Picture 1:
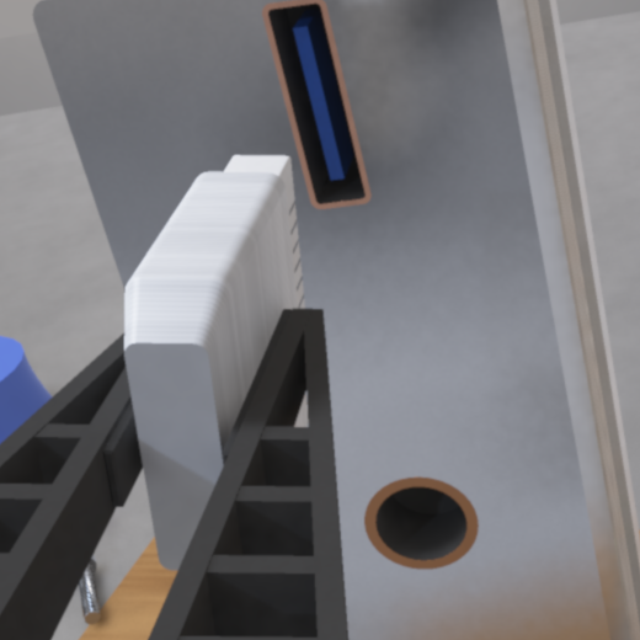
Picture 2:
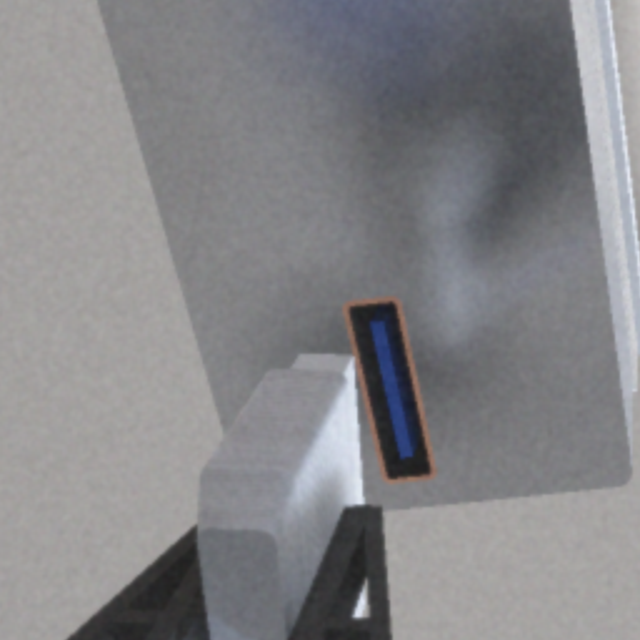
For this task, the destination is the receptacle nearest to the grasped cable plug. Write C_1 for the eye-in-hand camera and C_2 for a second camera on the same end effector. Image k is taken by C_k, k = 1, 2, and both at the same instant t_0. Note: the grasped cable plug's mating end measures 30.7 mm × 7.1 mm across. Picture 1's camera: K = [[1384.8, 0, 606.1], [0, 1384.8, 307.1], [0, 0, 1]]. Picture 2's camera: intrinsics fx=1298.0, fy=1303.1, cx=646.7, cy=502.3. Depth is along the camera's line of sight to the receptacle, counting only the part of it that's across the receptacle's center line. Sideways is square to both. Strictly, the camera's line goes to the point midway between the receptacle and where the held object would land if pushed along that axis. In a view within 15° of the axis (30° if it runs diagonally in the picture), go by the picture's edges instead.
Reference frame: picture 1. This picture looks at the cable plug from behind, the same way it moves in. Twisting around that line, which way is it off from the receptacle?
Clockwise.
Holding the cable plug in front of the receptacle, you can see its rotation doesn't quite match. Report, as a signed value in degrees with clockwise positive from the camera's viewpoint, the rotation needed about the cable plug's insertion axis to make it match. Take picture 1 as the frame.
-9 degrees
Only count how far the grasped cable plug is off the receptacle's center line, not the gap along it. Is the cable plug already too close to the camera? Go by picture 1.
No
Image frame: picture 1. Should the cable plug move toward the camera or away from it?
toward
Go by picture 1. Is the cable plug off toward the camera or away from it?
away
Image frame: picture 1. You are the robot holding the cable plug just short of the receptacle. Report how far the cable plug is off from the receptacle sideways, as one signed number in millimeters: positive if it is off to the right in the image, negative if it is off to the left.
+4.1 mm
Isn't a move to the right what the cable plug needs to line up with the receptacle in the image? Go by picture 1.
No
